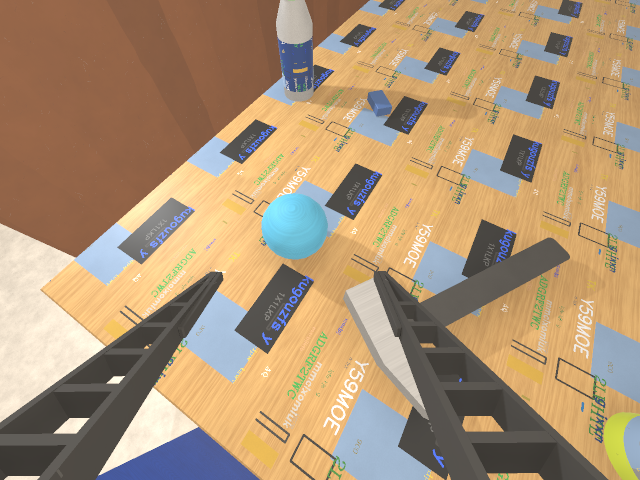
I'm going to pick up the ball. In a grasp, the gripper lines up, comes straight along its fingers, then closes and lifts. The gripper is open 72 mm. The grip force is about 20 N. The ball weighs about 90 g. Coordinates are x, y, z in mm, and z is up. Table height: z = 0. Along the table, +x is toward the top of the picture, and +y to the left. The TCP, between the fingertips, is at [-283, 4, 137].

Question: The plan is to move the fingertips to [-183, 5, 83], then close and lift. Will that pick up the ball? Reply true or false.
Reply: false

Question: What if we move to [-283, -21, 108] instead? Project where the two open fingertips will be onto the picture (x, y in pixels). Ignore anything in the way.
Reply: [282, 292] and [406, 291]

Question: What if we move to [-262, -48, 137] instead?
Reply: [331, 236] and [470, 236]
